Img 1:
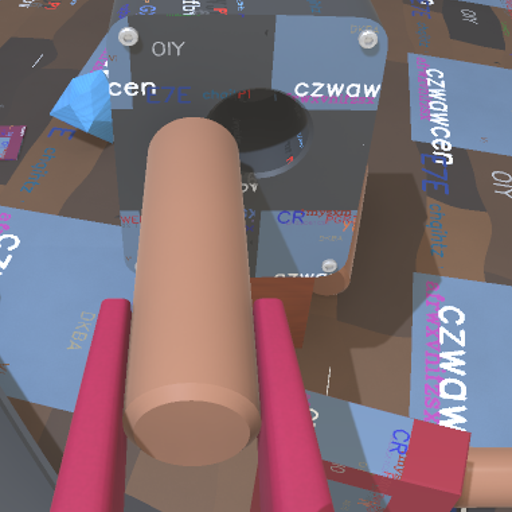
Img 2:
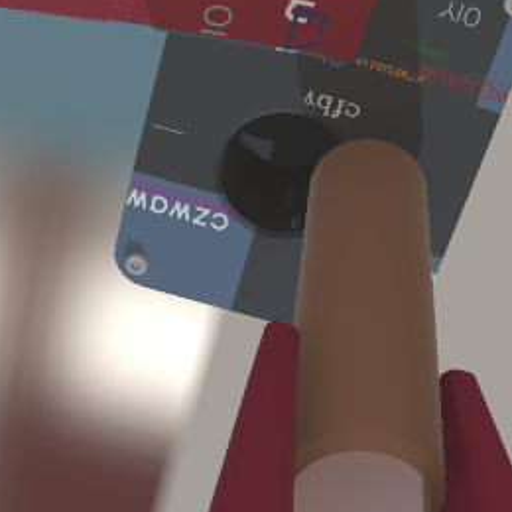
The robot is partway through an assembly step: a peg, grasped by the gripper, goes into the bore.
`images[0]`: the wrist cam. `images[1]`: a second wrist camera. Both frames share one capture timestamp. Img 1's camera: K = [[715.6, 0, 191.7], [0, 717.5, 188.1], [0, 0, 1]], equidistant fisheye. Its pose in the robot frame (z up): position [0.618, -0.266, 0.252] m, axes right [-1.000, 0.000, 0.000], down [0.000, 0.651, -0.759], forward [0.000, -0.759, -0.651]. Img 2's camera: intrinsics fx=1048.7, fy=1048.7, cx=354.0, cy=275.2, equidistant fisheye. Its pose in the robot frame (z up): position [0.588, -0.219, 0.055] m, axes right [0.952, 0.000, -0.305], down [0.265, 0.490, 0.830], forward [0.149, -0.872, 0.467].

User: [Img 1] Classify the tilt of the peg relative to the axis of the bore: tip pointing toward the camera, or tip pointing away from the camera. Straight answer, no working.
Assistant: Away

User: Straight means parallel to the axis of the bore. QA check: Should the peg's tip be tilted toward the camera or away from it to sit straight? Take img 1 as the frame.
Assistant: The tip should be tilted 5° toward the camera.

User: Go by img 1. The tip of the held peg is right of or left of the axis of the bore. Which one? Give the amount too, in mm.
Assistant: Left, 17.1 mm

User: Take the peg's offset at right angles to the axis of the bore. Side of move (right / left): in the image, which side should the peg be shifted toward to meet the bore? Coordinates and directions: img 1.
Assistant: Right

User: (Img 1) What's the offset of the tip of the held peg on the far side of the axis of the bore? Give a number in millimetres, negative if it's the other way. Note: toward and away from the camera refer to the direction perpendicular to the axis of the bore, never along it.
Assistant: 2.7

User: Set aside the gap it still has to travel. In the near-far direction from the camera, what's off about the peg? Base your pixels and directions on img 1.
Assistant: It's too far from the camera.
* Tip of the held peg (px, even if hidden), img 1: (193, 152)
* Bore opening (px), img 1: (258, 135)
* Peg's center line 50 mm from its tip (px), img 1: (192, 285)
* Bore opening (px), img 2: (284, 175)
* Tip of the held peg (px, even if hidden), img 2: (368, 186)
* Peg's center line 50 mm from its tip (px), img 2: (364, 336)
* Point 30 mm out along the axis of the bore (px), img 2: (274, 243)
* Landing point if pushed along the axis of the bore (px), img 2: (368, 181)
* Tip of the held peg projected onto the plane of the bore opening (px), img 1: (193, 147)
